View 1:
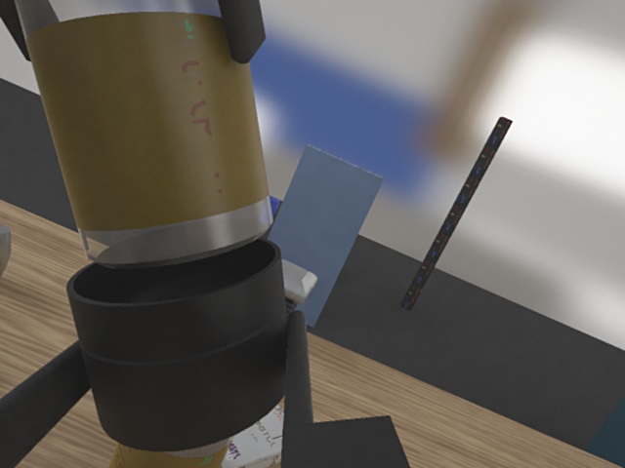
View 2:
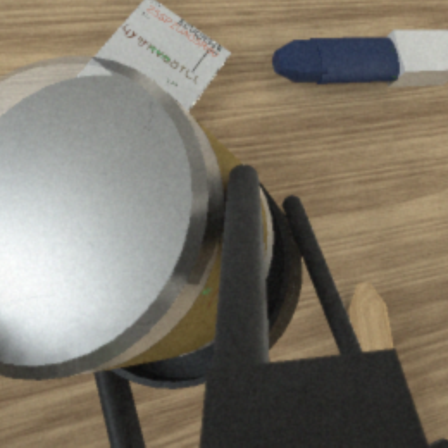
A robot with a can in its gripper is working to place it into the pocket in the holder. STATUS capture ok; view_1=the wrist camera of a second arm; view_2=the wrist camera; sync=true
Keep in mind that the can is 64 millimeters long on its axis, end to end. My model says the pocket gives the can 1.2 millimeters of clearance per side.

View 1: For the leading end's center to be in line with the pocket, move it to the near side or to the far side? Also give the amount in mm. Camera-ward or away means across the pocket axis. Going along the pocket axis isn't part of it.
Near side, 3.6 mm
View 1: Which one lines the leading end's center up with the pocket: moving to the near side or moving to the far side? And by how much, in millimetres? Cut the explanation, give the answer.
Near side, 3.6 mm
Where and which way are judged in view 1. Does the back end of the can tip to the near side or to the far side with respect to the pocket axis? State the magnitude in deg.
Far side, 1°
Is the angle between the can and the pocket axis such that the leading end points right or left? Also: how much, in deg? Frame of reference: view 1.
Right, 2°
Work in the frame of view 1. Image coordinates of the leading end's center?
[185, 239]
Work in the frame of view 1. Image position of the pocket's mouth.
[180, 261]
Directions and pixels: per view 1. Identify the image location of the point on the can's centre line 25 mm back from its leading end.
[166, 148]
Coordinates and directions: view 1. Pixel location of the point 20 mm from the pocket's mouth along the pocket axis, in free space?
[168, 188]
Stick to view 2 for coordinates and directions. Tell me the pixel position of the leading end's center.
[170, 242]
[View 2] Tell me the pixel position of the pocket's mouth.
[176, 262]
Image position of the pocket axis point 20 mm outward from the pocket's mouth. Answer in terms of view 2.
[154, 255]
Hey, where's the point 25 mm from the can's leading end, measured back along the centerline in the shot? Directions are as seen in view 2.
[134, 230]
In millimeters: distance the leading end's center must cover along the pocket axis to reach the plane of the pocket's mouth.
5.1 mm
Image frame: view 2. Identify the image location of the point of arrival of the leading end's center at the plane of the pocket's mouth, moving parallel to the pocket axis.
[175, 244]
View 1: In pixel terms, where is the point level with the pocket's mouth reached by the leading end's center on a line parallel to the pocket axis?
[188, 256]
